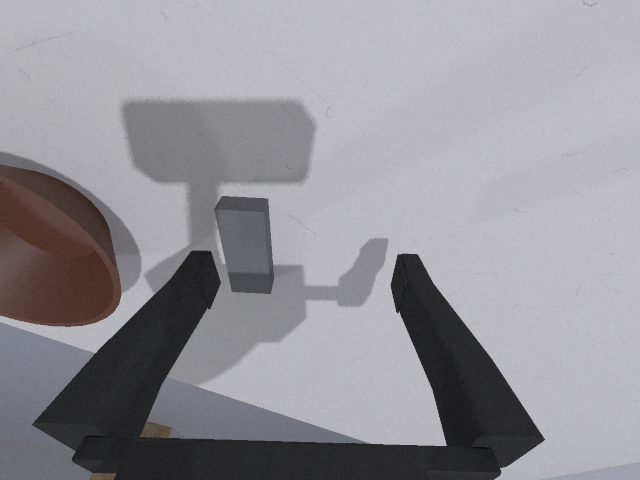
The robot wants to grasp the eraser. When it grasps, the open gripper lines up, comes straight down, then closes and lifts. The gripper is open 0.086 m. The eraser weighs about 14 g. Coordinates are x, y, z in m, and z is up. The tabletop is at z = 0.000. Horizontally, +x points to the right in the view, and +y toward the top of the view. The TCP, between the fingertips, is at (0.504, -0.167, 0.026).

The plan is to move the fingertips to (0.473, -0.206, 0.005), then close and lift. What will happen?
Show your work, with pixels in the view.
Open fingertips: (191, 287) and (327, 290)
Their height above the table: 0.005 m
Way in: clear.
The fingers overlap it by 0.008 m from their tips.
Width at the pads: 0.022 m
Once gripped, the pads press on it head-on.
Weight: about 14 g
Center of mass: (248, 249), 0.027 m horizontally from the middle of where it's gripped
The pads can hold that.
Answer: It's held firmly, and lifts cleanly.

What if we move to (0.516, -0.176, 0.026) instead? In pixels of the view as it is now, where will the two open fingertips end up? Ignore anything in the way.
(244, 280) and (415, 283)
